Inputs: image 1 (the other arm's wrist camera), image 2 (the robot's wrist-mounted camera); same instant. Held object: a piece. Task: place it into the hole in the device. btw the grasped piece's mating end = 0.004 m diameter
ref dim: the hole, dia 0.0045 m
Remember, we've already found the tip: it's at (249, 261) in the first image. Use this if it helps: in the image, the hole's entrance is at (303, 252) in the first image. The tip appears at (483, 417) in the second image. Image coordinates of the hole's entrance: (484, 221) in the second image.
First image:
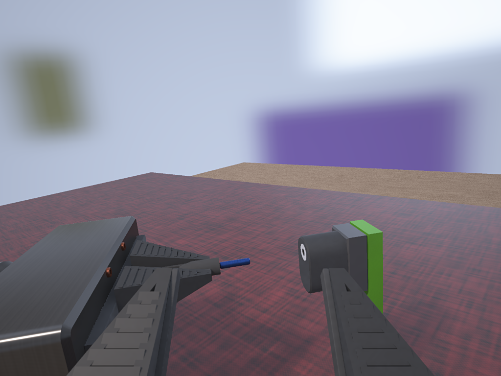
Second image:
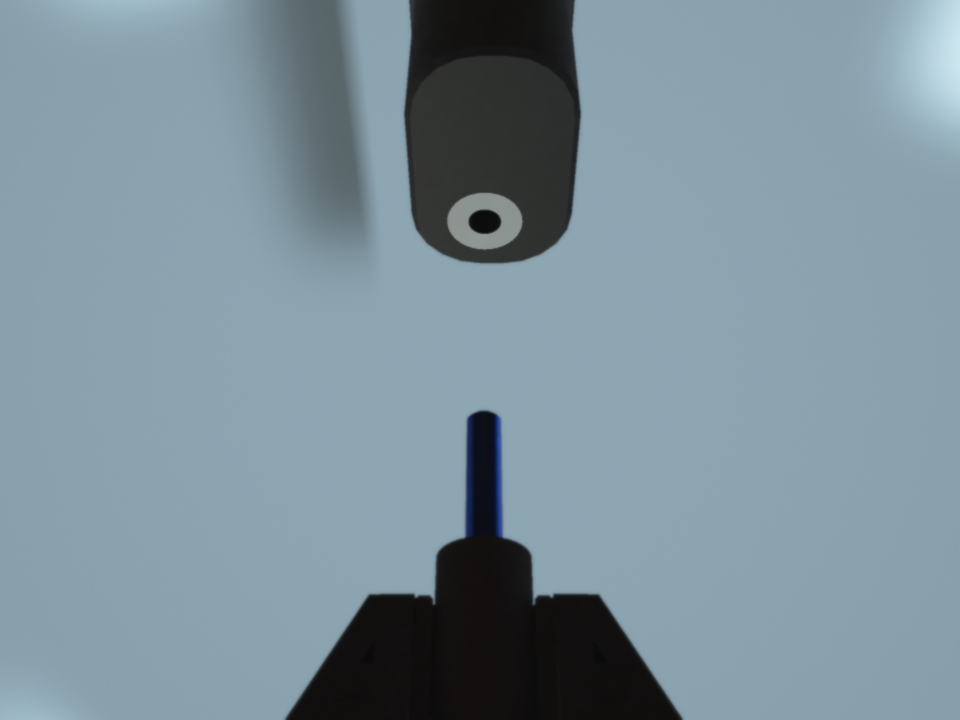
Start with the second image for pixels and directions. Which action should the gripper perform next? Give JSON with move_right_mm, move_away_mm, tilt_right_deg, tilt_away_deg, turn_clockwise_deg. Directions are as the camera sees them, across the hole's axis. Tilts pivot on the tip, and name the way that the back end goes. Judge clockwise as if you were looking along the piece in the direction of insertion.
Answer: {"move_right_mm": 0.1, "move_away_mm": 0.0, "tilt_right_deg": 0, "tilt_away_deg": 0, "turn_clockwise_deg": 0}
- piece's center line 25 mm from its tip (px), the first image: (207, 267)
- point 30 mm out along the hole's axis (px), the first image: (255, 260)
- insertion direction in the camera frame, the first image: [0.98, -0.13, 0.14]
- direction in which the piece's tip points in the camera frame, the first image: [0.98, -0.12, 0.14]
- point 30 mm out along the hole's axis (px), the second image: (484, 395)
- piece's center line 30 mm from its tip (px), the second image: (483, 674)
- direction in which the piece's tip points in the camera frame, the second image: [0.00, -0.77, 0.64]
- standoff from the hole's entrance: 33.1 mm
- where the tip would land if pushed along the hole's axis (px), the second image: (484, 221)
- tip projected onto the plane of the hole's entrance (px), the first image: (303, 252)
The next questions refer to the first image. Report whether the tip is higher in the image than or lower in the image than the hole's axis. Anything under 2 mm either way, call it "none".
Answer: none
